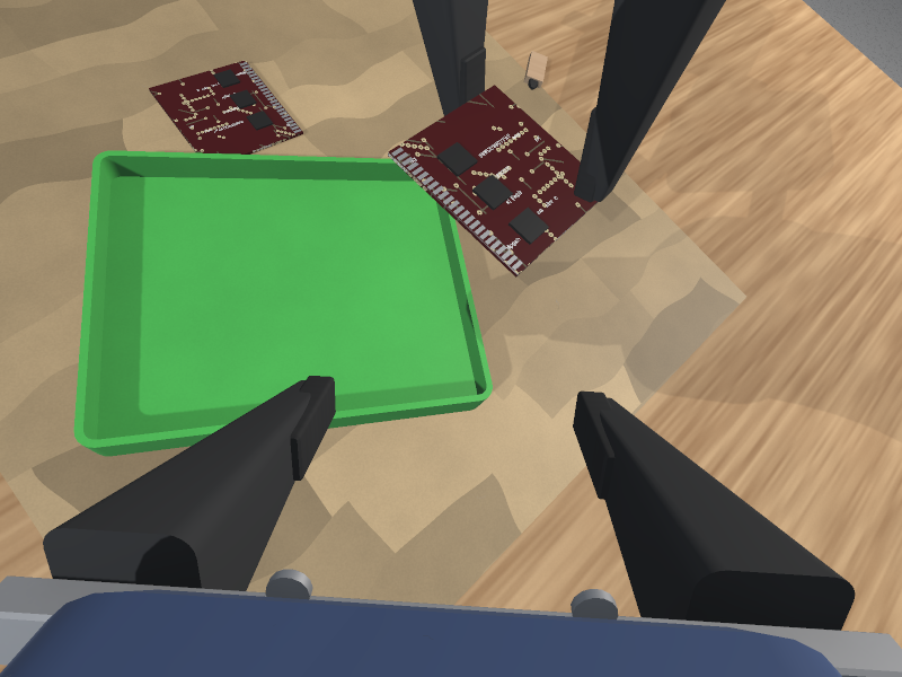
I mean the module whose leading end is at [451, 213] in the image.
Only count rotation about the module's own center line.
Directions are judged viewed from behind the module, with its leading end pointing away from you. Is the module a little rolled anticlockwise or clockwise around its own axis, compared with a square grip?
Anticlockwise
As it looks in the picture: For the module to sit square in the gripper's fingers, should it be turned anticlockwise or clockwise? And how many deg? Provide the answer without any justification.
20° anticlockwise
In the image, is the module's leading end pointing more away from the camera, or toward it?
Toward
